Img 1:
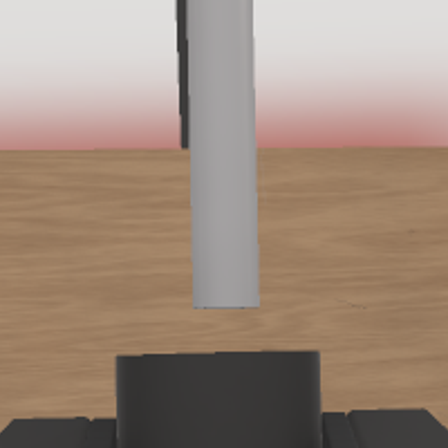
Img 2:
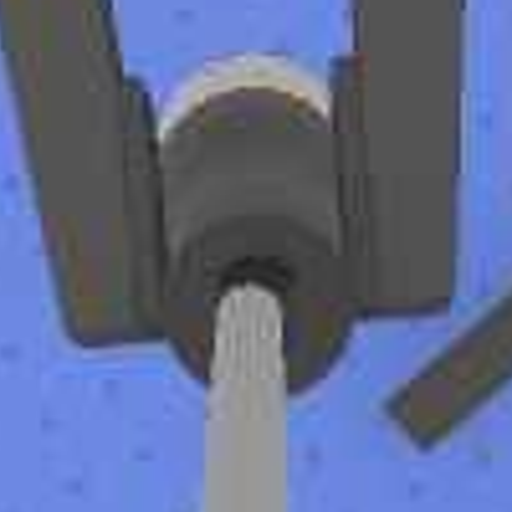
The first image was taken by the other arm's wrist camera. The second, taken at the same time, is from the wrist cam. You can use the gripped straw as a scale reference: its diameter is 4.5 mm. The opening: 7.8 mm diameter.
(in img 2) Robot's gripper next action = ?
It's lined up and straight, so guide it straight in.
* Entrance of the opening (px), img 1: (217, 353)
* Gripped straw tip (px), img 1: (226, 307)
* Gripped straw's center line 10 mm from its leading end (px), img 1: (223, 161)
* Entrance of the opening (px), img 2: (258, 307)
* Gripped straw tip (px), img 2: (249, 316)
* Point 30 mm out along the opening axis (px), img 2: (261, 377)
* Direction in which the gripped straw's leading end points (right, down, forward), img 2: [0.02, -0.16, 0.99]
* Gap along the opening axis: 0.0031 m
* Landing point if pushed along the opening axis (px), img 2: (249, 310)
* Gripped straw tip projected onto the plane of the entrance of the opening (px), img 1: (227, 352)
